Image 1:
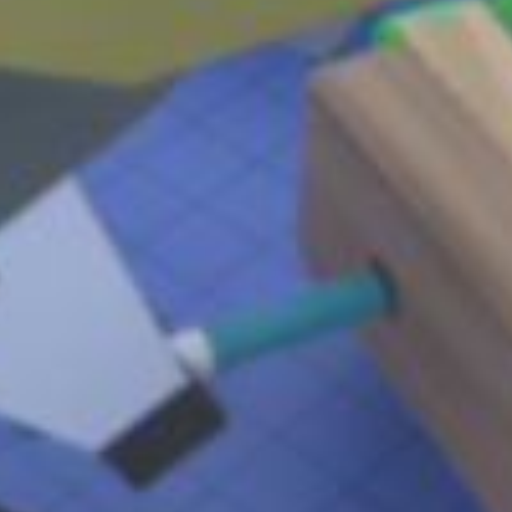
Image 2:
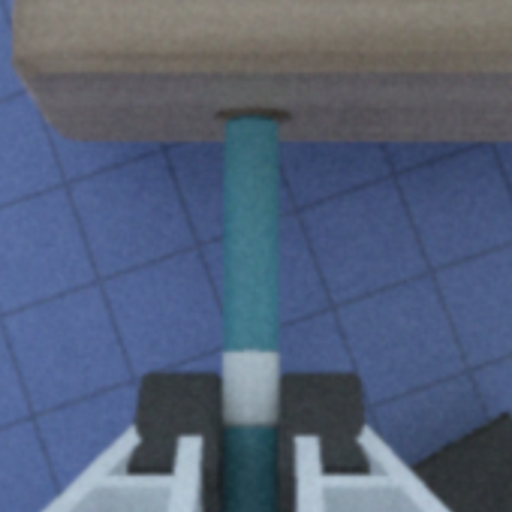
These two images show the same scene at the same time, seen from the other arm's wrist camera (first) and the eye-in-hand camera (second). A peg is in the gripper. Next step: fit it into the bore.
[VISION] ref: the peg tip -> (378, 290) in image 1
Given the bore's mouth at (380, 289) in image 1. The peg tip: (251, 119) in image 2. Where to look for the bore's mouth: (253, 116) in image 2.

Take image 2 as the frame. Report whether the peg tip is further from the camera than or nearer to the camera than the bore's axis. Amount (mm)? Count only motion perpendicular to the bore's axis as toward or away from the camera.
0.2 mm further
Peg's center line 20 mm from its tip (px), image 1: (209, 349)
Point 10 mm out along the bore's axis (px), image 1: (297, 319)
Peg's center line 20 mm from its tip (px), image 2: (250, 343)
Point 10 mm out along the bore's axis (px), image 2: (253, 228)
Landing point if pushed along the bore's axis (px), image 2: (251, 117)
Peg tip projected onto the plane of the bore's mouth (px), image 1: (380, 289)
